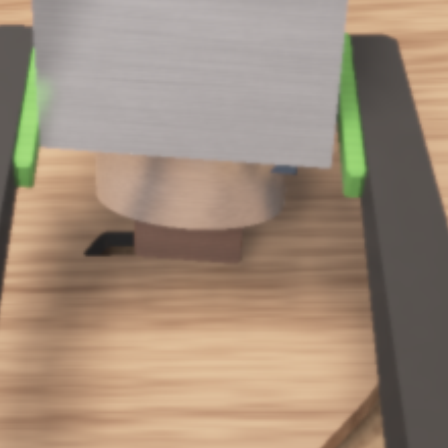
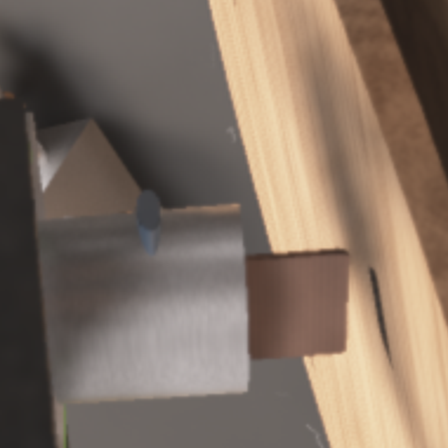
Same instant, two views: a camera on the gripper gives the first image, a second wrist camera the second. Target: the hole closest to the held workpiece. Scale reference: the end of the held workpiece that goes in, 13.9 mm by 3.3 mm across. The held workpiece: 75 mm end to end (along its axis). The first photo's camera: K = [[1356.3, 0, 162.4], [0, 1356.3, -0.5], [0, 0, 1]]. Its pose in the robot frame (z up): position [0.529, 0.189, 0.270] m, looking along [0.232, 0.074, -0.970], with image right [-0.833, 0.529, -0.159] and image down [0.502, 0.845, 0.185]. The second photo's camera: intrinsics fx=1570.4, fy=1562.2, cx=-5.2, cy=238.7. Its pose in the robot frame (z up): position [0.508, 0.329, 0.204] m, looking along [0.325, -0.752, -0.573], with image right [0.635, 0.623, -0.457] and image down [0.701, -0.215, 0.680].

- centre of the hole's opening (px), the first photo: (137, 243)
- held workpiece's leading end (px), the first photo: (188, 251)
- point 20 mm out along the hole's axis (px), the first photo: (110, 151)
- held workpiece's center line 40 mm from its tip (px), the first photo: (194, 13)
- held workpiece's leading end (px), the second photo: (346, 294)
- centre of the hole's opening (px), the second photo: (379, 311)
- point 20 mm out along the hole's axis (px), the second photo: (193, 363)
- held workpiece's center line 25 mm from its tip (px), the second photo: (94, 312)
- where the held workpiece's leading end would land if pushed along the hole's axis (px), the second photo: (382, 284)
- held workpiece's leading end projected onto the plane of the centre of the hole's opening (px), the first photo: (192, 267)

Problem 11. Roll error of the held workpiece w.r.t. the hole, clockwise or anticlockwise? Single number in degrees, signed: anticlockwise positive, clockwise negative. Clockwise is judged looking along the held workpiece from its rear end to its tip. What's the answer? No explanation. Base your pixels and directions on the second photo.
0

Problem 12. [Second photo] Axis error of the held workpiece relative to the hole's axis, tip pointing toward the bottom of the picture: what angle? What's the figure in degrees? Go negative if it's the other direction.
12

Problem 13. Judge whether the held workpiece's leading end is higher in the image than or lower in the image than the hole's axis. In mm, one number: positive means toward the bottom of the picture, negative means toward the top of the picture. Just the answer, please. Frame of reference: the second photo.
-2.6

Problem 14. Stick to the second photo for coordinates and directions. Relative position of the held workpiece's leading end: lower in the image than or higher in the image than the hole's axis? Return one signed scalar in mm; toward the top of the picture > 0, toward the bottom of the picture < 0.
2.6

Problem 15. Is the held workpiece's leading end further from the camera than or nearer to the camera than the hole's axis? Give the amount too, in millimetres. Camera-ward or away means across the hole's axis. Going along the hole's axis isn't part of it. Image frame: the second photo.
nearer, 8.5 mm

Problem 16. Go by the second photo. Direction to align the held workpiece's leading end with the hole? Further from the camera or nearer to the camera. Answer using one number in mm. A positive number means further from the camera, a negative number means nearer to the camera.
8.5

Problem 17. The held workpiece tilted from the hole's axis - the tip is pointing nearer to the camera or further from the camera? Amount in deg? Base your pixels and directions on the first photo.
nearer, 5°

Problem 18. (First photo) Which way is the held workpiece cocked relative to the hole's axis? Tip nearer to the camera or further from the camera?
nearer
